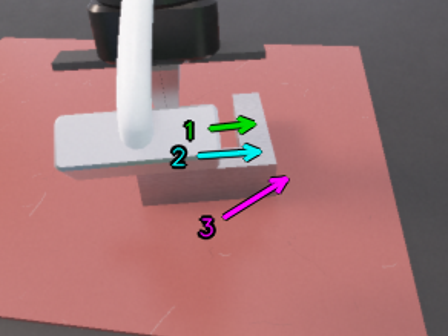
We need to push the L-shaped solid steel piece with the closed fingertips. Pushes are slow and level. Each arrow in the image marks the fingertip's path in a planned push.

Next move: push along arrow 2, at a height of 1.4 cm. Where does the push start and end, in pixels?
From [199, 155] to [258, 151]

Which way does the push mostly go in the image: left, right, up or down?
right

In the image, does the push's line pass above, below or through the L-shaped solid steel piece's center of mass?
Through it

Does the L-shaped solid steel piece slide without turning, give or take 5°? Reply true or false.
true
